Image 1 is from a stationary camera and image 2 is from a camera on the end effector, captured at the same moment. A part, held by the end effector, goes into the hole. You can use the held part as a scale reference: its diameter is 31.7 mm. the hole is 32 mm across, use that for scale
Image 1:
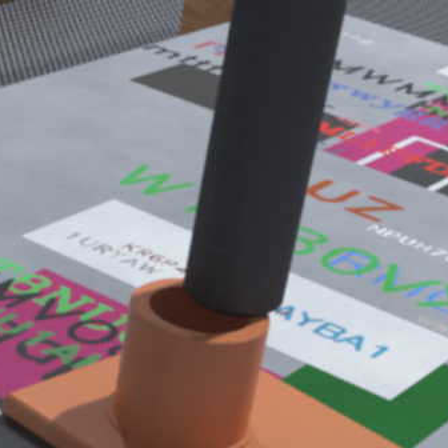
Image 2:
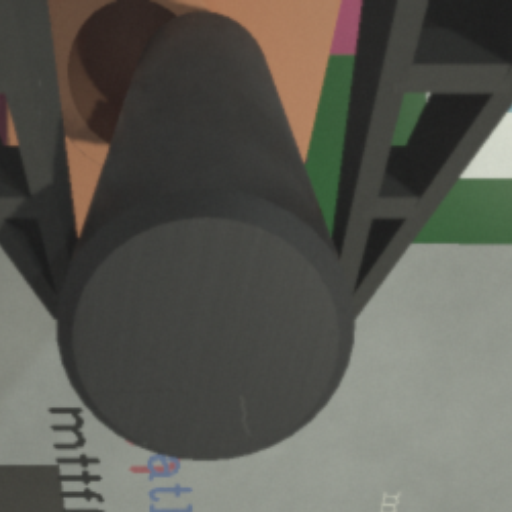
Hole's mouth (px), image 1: (200, 308)
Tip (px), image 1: (232, 296)
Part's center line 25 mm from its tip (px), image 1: (246, 223)
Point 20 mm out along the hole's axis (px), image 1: (211, 249)
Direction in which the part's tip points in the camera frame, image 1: [-0.12, 0.87, 0.47]
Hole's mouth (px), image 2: (136, 79)
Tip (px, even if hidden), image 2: (202, 89)
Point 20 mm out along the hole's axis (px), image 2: (130, 99)
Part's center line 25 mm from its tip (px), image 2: (202, 115)
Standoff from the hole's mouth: 0 mm
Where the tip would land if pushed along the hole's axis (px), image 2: (202, 89)
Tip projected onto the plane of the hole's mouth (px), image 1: (232, 297)
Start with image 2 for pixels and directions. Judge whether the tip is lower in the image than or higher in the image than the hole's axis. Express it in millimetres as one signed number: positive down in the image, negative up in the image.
2
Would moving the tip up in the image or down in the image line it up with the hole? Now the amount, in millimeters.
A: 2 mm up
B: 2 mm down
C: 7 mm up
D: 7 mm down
A
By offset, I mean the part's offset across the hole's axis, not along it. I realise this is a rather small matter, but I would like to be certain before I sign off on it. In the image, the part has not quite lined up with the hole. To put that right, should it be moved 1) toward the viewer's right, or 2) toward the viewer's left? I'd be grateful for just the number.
2
